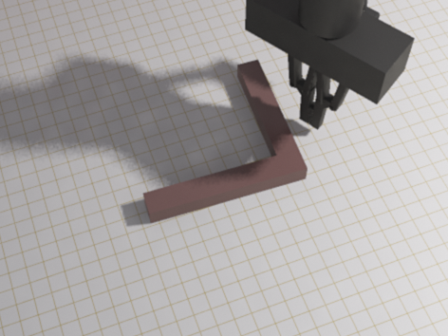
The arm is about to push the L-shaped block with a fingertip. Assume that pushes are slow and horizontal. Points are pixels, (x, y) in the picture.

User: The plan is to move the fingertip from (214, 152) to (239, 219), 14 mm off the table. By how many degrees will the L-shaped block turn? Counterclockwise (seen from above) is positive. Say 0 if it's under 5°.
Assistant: 23
